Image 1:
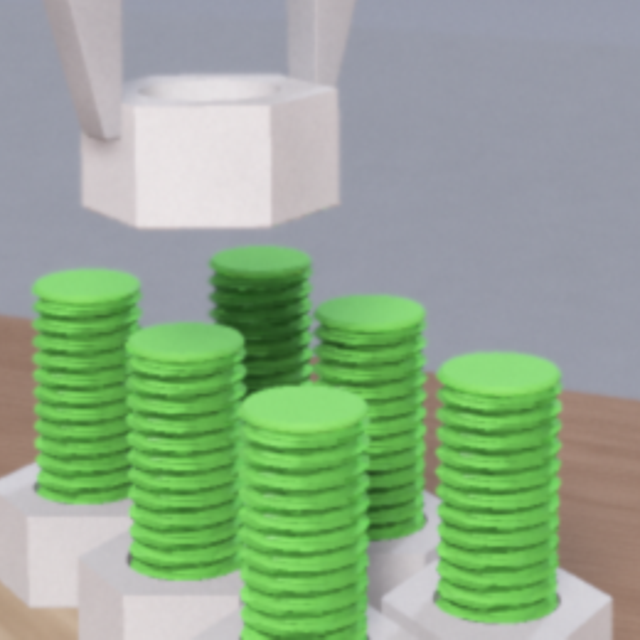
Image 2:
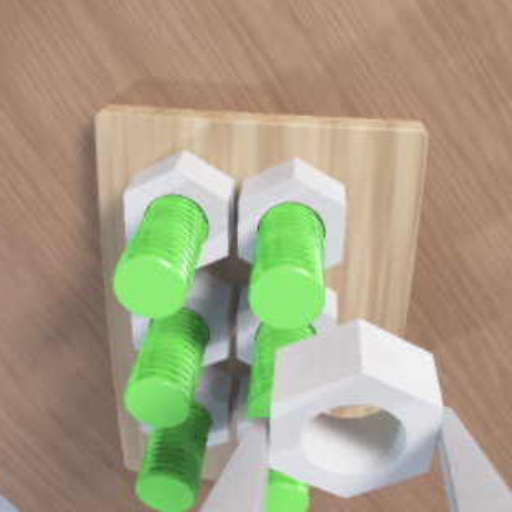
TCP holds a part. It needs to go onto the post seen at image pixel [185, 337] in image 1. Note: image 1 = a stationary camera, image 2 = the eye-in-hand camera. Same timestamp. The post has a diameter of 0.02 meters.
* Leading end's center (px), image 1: (210, 206)
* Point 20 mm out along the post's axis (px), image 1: (184, 219)
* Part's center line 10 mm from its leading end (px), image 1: (209, 138)
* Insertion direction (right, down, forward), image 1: [0.00, 0.99, 0.16]
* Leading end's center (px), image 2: (351, 384)
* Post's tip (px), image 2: (281, 416)
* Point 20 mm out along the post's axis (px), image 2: (277, 465)
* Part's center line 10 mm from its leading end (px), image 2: (352, 416)
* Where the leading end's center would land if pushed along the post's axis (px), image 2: (345, 305)
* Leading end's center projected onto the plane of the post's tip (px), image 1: (212, 418)
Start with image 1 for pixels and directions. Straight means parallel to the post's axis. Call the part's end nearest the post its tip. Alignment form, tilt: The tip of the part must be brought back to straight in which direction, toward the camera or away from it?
The tip must be brought back 2° away from the camera.
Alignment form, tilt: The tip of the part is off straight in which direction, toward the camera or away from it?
The tip is off straight by 2° toward the camera.
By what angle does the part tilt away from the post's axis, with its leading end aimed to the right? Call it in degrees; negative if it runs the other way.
1
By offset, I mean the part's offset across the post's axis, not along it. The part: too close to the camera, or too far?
Too close
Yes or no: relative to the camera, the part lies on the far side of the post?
No
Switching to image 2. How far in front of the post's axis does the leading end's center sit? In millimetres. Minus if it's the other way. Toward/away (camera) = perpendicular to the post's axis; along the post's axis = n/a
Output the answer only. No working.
38.6
